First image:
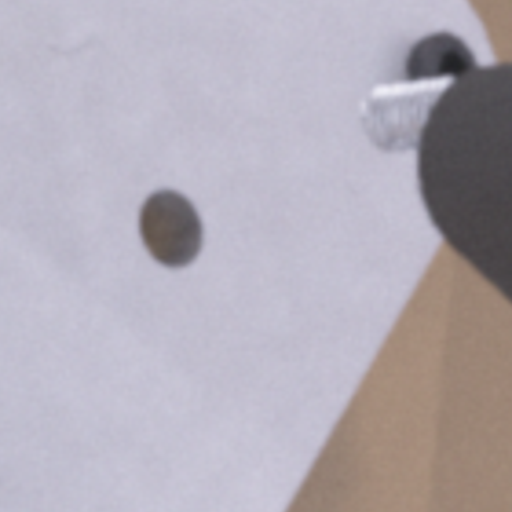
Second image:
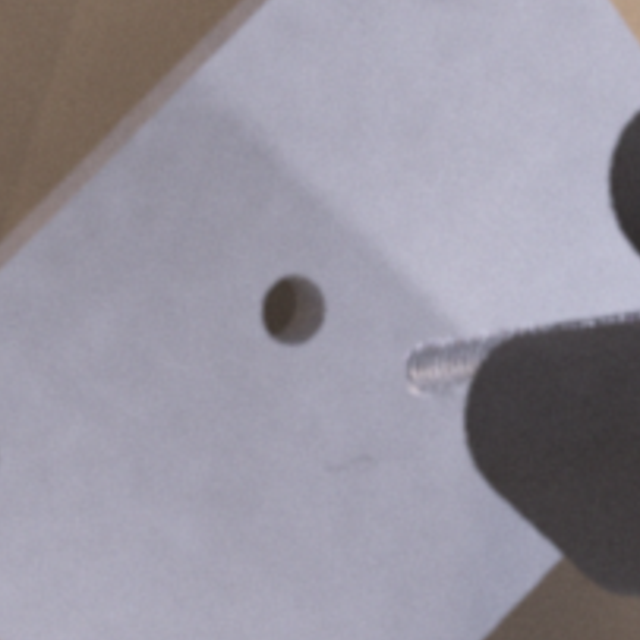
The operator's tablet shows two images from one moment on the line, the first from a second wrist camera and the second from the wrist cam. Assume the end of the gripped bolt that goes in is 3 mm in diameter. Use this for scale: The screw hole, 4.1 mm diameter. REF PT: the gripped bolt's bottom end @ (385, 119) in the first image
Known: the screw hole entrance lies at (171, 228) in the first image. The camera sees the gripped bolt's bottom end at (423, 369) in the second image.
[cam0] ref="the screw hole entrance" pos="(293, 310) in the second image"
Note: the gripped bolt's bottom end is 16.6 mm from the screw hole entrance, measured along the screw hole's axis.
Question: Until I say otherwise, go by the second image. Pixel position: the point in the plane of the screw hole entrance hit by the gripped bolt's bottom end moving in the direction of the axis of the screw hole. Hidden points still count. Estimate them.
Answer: (299, 334)
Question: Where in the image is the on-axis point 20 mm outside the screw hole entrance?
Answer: (447, 349)
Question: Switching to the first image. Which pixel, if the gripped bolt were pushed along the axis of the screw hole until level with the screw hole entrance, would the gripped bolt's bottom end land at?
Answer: (160, 201)
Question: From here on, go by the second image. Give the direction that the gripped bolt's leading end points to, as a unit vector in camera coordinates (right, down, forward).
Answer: [-0.50, -0.09, 0.86]
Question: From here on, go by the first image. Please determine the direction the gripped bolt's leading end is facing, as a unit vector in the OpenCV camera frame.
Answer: [-0.50, -0.09, 0.86]
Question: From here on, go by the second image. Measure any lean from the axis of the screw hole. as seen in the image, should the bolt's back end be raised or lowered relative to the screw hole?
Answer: it should be lowered.
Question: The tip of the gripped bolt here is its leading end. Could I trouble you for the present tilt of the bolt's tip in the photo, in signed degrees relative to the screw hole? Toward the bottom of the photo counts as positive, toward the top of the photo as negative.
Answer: +12°
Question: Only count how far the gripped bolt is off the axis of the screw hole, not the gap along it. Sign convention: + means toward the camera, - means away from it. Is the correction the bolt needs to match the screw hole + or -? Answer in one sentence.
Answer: The correction is +.
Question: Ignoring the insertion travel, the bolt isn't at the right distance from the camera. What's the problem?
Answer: It's too far from the camera.
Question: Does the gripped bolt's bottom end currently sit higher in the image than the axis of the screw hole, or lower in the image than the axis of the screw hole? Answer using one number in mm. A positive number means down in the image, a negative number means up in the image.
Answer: 1.2
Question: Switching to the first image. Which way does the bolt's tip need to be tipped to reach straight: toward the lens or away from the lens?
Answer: Toward the lens, by 11°.
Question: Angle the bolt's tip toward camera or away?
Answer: toward
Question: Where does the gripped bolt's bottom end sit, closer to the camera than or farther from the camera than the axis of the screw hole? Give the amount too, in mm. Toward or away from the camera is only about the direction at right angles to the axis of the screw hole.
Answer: Closer, 0.1 mm
